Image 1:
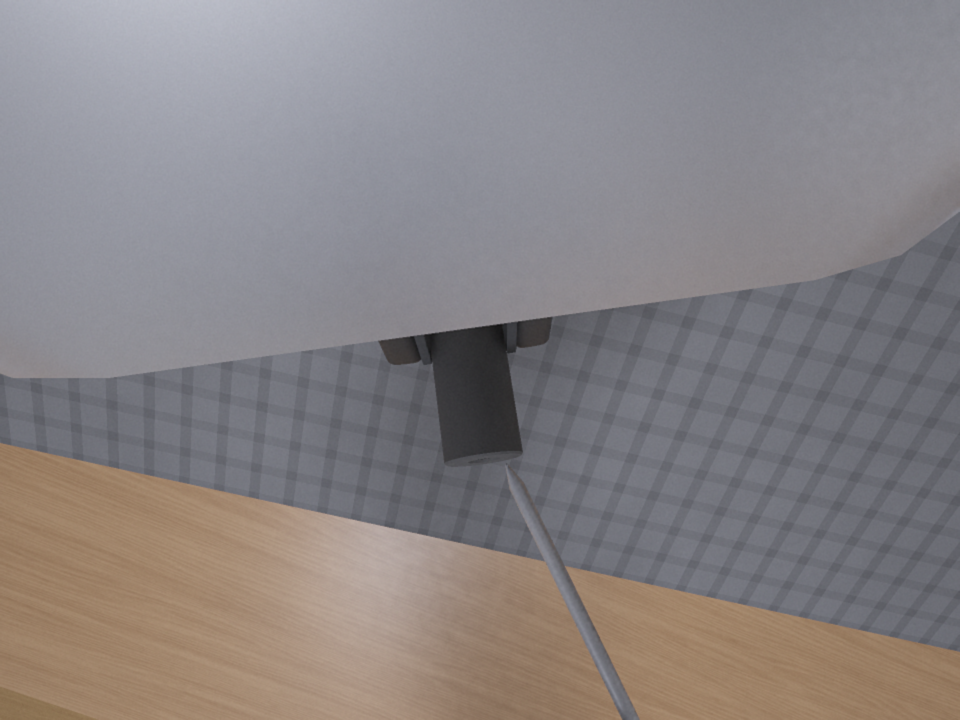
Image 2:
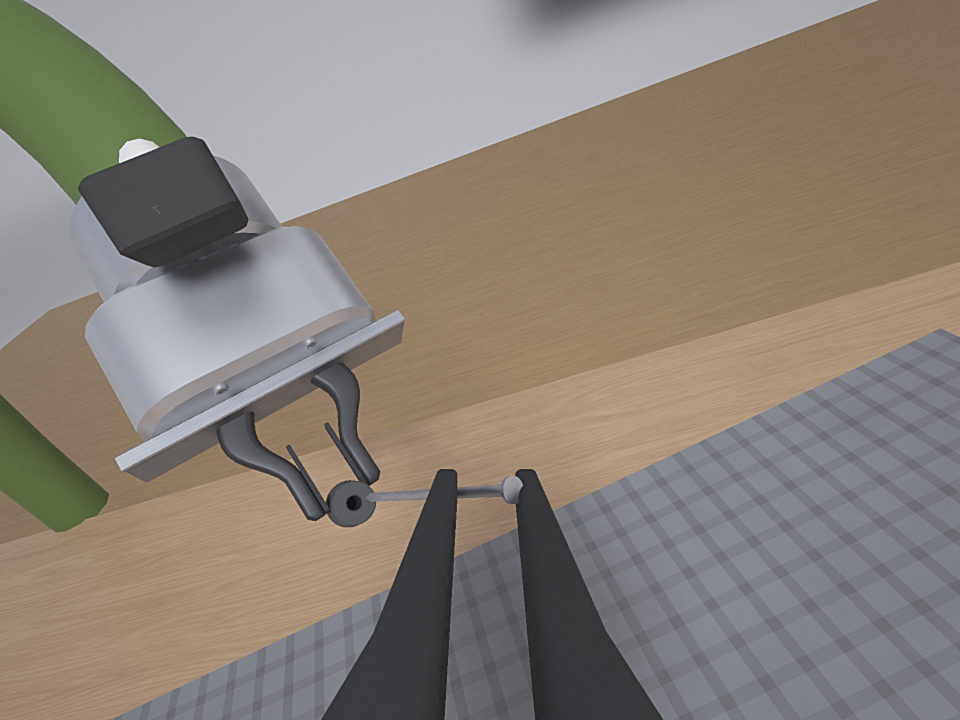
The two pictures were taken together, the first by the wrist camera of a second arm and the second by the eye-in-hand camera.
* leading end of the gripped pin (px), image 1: (506, 463)
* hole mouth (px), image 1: (484, 460)
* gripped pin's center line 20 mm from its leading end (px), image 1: (554, 563)
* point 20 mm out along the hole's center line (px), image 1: (500, 576)
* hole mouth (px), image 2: (354, 502)
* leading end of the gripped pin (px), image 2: (365, 497)
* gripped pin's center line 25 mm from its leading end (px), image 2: (404, 495)
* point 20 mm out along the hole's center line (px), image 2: (358, 502)
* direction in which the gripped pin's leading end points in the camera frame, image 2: [-0.63, 0.22, 0.75]
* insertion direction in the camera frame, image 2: [-0.29, 0.26, 0.92]
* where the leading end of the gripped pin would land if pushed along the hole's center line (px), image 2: (365, 497)
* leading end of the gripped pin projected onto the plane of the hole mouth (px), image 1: (505, 457)

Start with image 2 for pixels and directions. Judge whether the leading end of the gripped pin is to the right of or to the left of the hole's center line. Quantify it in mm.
3.6 mm right

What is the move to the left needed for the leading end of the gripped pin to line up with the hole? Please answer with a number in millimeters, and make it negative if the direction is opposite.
3.6

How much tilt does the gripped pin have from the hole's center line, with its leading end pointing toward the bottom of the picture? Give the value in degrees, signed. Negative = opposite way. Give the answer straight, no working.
0

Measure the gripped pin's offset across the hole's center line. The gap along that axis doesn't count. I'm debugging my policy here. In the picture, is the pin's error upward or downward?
Upward

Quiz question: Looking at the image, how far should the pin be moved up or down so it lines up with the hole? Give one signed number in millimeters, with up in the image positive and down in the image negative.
-1.7 mm

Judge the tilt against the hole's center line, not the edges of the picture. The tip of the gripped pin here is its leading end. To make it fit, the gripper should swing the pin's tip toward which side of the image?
Right

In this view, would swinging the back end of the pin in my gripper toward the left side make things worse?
No

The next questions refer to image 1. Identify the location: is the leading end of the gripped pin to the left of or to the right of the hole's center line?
right

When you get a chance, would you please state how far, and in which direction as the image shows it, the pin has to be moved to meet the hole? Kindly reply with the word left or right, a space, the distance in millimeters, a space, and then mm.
left 3.9 mm
